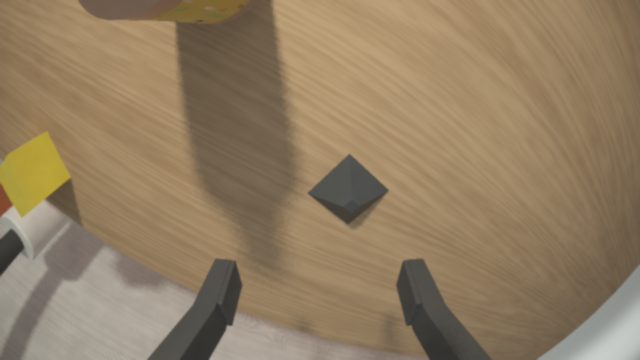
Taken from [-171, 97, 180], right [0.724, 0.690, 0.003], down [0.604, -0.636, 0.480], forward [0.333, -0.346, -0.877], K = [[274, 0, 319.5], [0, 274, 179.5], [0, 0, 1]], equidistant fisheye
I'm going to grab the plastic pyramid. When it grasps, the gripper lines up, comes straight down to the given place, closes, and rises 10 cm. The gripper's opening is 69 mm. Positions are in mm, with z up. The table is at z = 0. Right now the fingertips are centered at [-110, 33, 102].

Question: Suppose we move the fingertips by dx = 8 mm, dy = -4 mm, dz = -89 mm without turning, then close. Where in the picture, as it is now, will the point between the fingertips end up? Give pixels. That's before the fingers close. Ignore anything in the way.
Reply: [323, 186]

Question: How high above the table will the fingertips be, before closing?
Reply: 13 mm

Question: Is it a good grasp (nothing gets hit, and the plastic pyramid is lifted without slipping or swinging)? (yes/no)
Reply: no

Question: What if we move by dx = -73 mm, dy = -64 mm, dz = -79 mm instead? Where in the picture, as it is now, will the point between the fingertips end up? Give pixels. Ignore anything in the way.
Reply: [182, 179]

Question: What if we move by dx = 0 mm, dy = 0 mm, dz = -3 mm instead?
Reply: [319, 271]

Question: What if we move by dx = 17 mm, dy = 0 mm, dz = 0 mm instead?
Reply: [347, 292]

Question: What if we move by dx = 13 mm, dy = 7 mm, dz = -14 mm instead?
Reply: [349, 259]

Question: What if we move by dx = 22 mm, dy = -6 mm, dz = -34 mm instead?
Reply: [339, 253]

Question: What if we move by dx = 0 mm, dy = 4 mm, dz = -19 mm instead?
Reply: [325, 240]

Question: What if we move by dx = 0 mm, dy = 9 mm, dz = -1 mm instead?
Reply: [335, 263]

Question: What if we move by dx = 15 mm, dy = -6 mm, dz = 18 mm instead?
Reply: [334, 330]
